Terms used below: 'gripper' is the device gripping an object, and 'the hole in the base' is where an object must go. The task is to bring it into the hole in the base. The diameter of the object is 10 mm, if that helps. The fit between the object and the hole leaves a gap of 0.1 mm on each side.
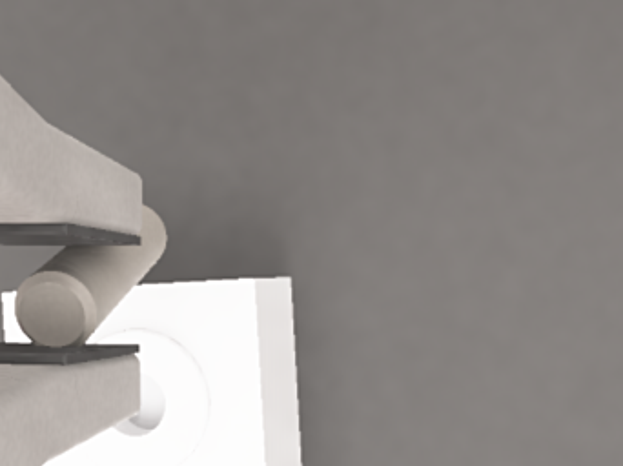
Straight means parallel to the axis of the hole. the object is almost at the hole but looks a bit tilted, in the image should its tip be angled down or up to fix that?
its tip should be angled down.

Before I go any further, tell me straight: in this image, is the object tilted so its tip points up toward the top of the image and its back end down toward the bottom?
Yes

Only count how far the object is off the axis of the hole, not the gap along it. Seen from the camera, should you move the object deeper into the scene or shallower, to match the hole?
Deeper

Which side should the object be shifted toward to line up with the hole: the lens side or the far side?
the far side

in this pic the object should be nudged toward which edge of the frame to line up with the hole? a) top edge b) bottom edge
b

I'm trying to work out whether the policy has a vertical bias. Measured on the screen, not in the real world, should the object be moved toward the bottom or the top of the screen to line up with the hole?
Bottom
